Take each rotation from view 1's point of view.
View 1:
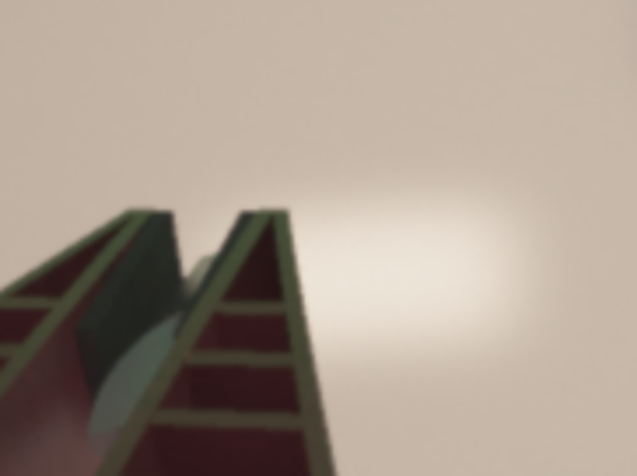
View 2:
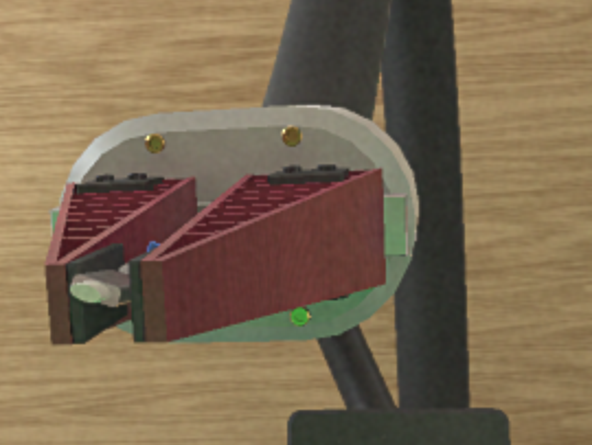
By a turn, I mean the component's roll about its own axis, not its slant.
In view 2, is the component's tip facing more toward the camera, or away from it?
Toward

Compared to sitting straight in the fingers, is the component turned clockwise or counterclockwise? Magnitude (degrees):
19° counterclockwise

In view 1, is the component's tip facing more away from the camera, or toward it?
Away

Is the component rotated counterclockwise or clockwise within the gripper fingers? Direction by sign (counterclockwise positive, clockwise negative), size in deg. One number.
19
